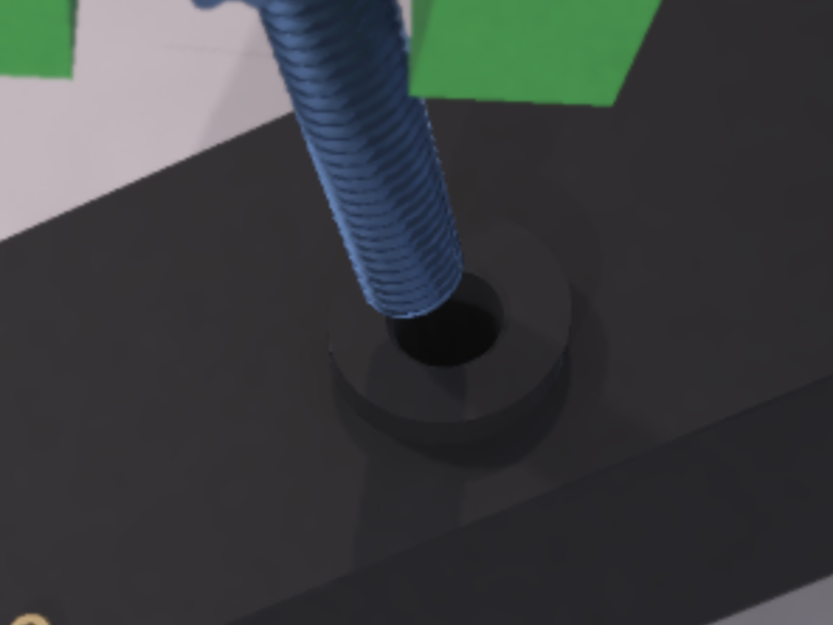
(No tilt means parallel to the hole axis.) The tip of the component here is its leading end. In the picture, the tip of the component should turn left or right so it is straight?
left
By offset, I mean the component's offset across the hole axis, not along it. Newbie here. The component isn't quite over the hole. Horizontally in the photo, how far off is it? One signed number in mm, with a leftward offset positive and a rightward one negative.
+3 mm
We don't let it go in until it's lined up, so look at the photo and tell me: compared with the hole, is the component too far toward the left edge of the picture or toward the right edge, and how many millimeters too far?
Toward the left edge, 3 mm
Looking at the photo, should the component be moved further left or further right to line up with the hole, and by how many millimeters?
Further right, 3 mm
